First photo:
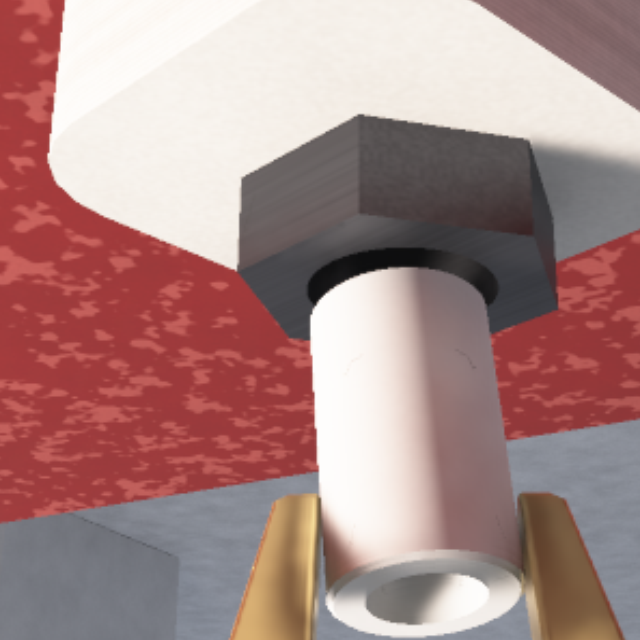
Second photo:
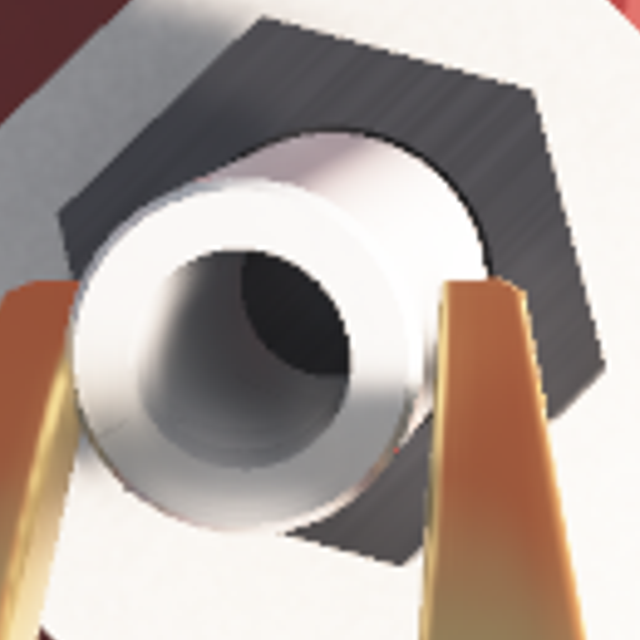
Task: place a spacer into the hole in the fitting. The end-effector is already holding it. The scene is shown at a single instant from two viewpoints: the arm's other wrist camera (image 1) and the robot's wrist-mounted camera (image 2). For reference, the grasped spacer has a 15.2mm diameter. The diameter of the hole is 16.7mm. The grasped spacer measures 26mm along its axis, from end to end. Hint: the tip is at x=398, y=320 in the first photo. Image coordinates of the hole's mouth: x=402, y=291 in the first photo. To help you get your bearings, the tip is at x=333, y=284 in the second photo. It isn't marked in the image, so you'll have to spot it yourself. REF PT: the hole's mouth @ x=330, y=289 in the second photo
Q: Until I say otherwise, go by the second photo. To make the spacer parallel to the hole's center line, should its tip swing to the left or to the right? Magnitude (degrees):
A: left, 4 degrees
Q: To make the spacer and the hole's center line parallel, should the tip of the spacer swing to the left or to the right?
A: left
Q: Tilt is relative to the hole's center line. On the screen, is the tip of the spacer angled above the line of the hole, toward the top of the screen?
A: Yes
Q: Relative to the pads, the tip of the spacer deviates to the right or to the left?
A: right
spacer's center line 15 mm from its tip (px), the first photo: x=414, y=474
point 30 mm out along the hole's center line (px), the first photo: x=407, y=639
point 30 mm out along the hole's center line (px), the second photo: x=271, y=246
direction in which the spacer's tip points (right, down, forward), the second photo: [0.07, -0.08, 0.99]
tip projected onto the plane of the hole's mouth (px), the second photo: x=338, y=288
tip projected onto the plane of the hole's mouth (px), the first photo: x=398, y=291
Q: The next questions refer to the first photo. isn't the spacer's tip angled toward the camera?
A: no
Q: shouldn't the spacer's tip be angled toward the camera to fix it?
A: yes
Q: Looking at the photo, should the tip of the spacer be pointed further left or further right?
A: It should be pointed further right.
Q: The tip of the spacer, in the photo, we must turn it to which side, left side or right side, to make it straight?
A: right
